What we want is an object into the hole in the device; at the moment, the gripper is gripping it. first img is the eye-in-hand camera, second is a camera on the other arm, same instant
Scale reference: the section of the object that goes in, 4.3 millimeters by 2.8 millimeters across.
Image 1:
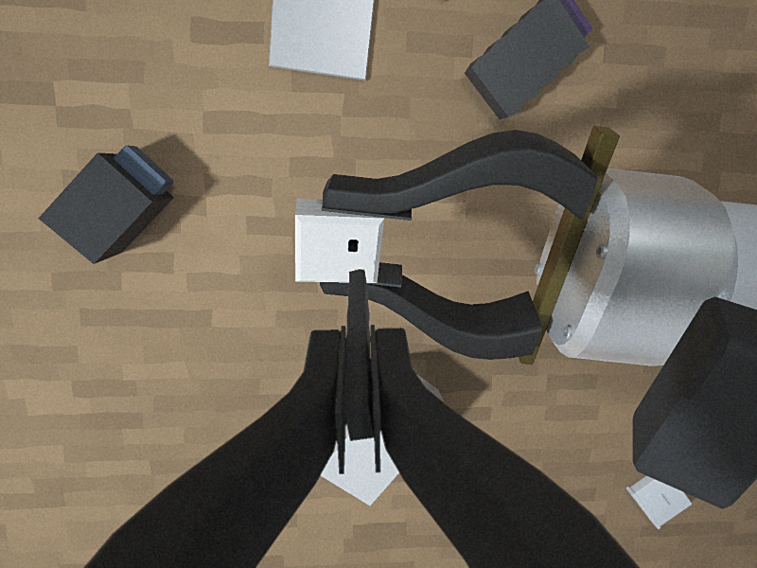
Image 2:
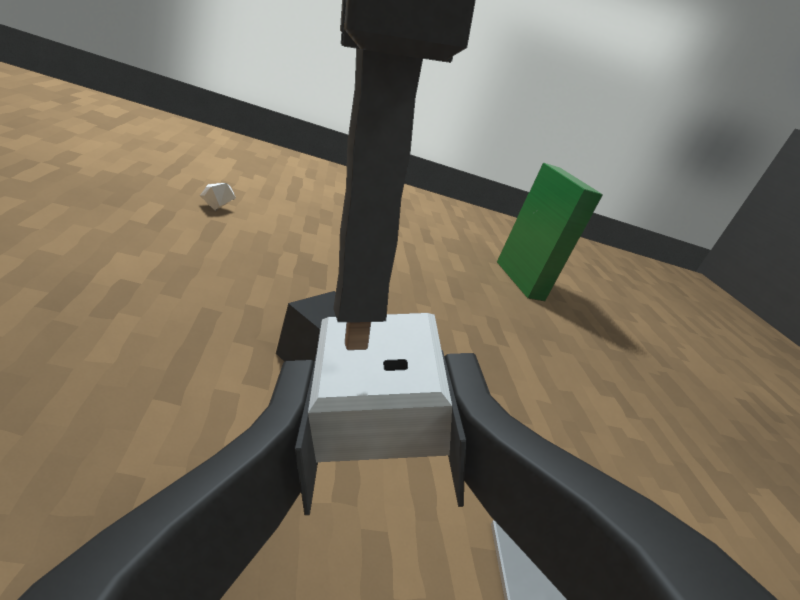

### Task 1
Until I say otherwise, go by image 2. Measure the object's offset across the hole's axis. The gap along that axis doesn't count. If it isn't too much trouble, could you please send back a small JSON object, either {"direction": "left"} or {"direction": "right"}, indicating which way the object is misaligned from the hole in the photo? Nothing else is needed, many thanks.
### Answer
{"direction": "left"}
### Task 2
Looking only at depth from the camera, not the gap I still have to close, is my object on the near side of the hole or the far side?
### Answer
It's on the near side.
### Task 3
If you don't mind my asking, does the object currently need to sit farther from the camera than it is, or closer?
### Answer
farther
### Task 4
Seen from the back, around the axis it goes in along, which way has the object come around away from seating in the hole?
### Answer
Counterclockwise
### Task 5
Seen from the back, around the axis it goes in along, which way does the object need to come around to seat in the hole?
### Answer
Clockwise
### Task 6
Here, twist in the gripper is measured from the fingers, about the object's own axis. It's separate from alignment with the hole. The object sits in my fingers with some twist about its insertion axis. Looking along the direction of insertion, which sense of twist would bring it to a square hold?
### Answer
Clockwise
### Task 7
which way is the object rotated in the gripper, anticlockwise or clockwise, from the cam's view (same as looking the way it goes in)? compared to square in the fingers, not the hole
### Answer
anticlockwise
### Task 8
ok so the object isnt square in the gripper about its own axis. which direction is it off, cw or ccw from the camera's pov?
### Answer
ccw
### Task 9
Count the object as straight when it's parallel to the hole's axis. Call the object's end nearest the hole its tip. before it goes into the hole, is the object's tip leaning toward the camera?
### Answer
yes
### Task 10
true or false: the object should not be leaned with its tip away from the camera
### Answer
false
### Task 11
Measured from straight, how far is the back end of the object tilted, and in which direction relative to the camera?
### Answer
5°, away from the camera
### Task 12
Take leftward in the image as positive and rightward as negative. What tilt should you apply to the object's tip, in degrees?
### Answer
-9°
